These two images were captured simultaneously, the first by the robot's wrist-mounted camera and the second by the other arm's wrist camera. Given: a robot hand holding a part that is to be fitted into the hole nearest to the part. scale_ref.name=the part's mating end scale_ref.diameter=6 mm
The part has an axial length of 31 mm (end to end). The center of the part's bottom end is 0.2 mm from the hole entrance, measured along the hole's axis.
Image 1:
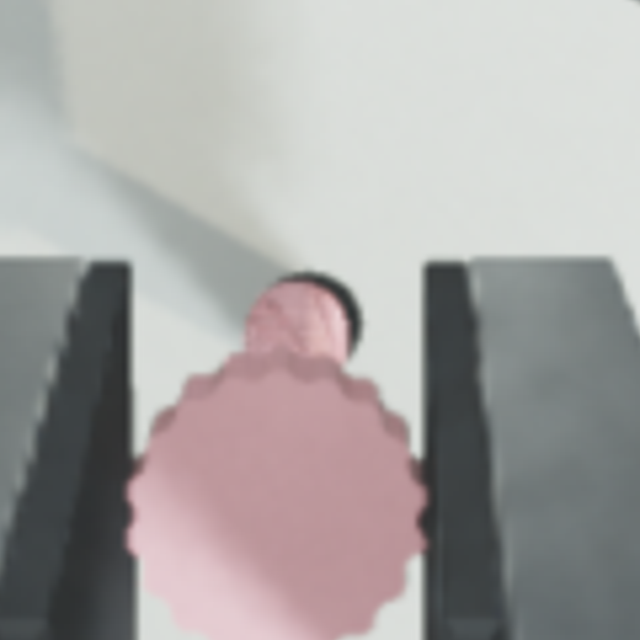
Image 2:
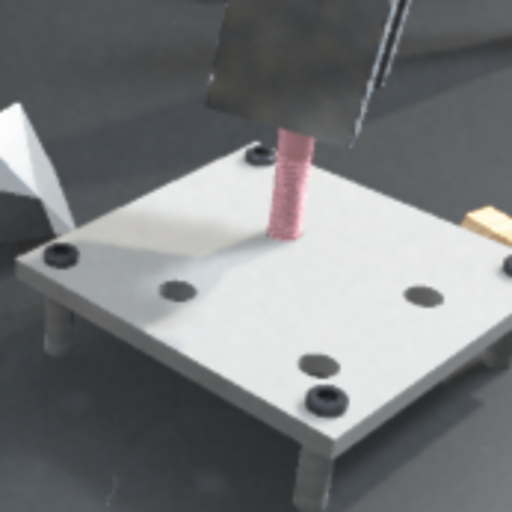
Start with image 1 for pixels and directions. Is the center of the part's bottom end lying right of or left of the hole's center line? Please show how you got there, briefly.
Tip at (294, 328), hole at (309, 324)
Gap along the axis ≈ 0.2 mm
Pushed straight in, it lands at (295, 327)
Its miss has a component of 14.2 px left
Scale that way ≈ 16.65 px/mm
Offset = 14.2 / 16.65 = 0.9 mm
Final answer: Left
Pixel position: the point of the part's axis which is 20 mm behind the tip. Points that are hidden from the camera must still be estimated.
(283, 439)
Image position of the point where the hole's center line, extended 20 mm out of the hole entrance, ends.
(300, 434)
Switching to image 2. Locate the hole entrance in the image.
(283, 232)
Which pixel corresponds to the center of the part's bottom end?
(283, 233)
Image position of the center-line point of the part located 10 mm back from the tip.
(290, 184)
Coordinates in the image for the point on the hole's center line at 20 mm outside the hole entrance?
(297, 130)
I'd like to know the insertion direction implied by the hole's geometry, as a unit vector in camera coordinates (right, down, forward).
[0.02, 0.83, 0.56]
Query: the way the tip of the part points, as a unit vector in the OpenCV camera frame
[0.02, 0.83, 0.56]
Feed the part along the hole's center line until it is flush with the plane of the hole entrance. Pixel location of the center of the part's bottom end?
(283, 234)
